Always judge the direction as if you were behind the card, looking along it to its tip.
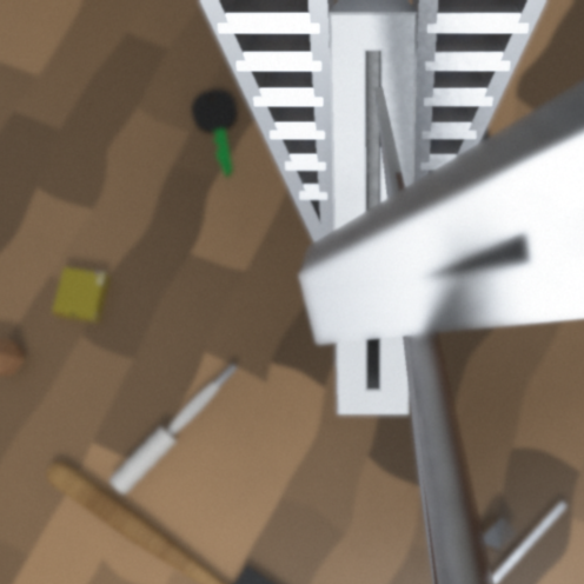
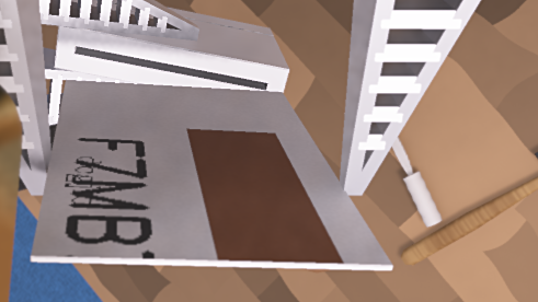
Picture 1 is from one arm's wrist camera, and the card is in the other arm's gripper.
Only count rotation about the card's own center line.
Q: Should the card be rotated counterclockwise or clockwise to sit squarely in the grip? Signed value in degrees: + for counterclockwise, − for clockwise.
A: 5
